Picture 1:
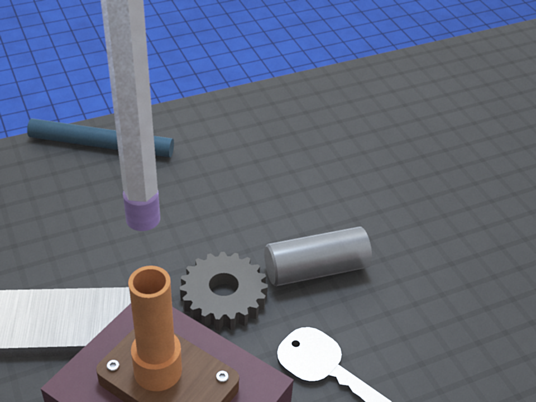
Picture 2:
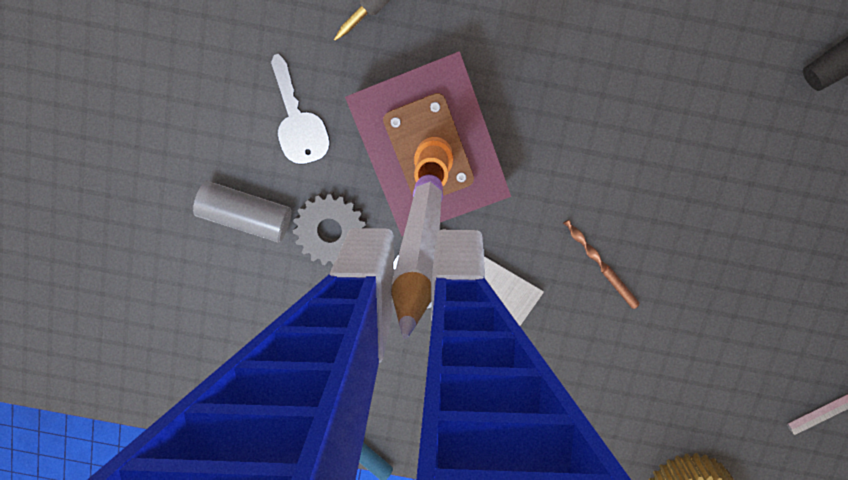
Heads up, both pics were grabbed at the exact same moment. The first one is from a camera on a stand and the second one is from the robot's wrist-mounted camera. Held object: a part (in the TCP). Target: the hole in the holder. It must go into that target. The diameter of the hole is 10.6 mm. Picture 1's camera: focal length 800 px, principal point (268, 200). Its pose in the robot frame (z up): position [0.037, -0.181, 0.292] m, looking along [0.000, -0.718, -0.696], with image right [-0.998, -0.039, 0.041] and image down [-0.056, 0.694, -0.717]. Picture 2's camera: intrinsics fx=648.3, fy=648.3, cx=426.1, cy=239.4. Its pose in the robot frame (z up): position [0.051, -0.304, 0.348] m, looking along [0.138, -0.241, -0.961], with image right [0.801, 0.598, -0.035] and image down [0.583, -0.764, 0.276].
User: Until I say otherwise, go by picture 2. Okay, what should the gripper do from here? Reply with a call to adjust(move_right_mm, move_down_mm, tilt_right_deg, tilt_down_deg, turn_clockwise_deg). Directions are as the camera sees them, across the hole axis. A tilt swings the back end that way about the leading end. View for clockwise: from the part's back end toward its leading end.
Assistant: adjust(0.0, -0.1, 0, 0, 0)
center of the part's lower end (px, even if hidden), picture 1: (143, 221)
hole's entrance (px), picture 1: (149, 281)
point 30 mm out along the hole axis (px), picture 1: (143, 215)
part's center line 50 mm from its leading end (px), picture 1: (129, 82)
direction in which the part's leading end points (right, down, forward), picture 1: [-0.04, 0.72, 0.69]
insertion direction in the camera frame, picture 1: [-0.04, 0.72, 0.70]
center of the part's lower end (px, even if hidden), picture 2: (429, 188)
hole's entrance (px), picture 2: (431, 174)
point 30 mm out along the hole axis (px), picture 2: (428, 189)
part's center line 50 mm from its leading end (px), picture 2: (423, 224)
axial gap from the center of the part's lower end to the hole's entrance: 27 mm
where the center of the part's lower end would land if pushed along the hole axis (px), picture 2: (431, 174)
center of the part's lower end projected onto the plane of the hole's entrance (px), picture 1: (149, 281)
